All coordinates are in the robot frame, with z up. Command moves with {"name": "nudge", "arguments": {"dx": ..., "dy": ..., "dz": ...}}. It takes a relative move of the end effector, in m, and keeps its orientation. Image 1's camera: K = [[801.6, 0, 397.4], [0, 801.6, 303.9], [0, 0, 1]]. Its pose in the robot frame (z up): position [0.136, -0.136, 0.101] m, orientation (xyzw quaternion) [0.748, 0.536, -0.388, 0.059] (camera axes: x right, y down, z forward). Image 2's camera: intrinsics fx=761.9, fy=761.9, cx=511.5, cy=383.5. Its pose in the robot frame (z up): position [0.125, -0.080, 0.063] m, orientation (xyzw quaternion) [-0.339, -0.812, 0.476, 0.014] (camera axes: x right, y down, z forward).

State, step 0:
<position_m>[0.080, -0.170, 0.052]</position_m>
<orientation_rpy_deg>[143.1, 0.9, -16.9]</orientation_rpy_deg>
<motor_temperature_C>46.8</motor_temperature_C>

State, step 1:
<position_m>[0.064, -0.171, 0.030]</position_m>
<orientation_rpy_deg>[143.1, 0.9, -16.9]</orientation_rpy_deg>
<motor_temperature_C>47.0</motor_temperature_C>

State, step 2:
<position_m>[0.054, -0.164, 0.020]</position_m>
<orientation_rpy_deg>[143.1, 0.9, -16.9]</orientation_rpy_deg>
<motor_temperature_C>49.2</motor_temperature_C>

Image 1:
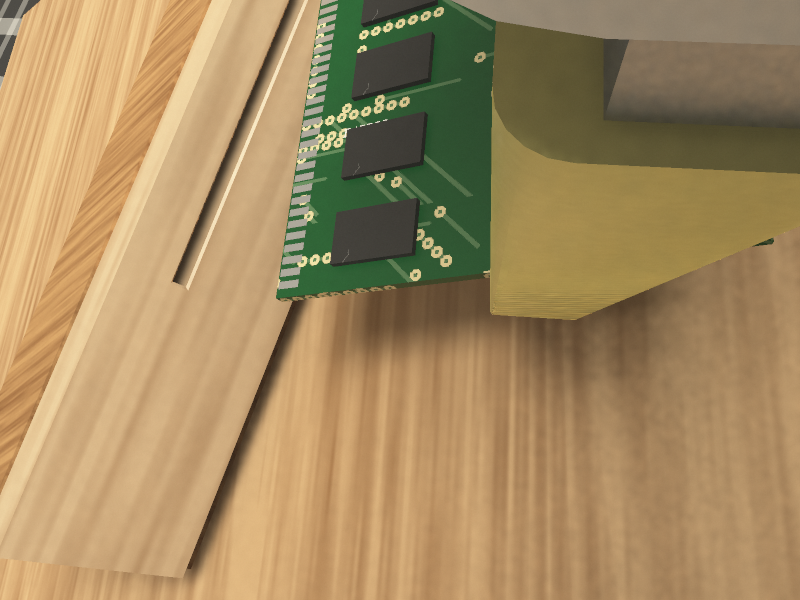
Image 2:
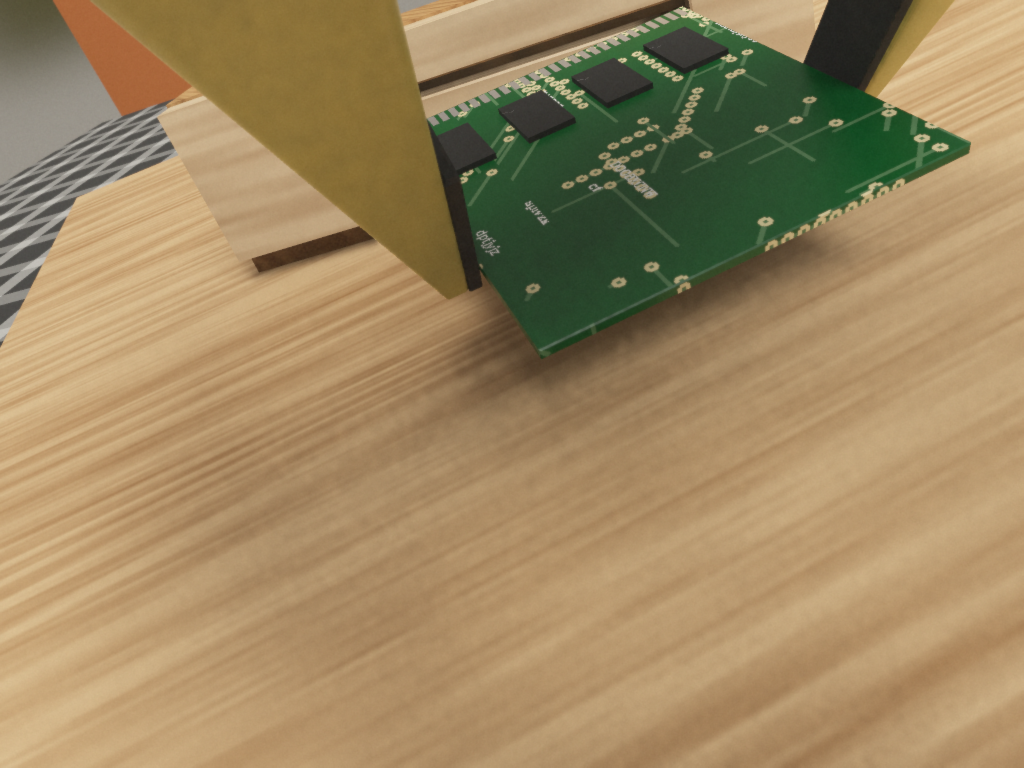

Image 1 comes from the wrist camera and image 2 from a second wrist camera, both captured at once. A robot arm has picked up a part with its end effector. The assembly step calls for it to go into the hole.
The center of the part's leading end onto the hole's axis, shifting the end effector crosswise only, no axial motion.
{"name": "nudge", "arguments": {"dx": 0.000, "dy": 0.000, "dz": 0.000}}

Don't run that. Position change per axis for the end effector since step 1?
[-0.010, 0.007, -0.010]
